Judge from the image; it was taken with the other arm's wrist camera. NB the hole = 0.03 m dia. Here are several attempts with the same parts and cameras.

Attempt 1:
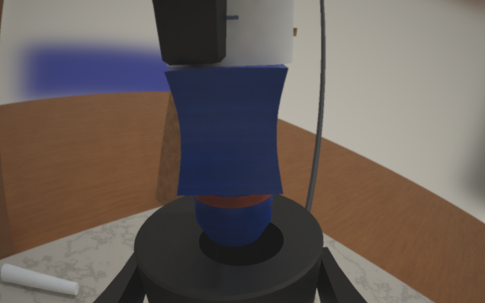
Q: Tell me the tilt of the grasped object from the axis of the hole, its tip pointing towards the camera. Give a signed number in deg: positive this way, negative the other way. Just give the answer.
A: 0

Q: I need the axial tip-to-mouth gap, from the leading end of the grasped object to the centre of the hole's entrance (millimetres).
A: 1.8

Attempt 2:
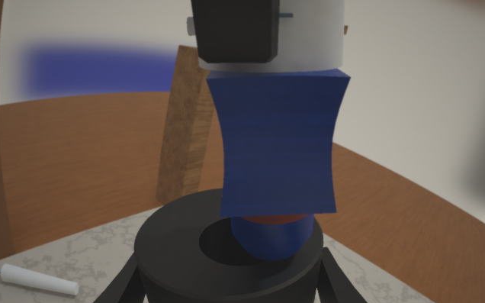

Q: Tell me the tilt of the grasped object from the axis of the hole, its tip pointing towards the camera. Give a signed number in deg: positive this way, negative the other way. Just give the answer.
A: -4

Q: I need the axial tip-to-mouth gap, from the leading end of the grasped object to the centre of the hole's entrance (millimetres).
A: 2.6
